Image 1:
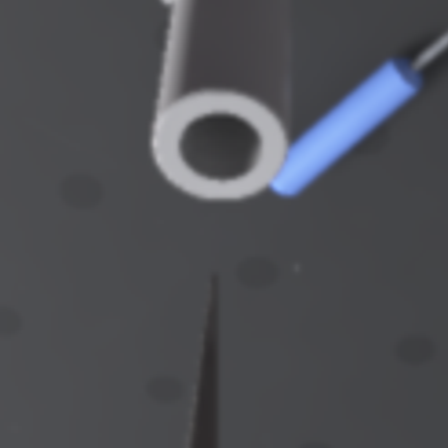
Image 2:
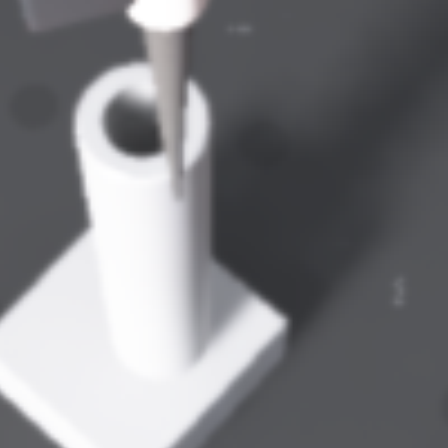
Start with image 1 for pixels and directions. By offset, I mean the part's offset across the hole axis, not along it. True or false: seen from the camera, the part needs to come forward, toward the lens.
True
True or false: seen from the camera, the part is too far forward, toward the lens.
False
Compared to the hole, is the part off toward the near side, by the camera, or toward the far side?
Toward the far side, 15.2 mm.
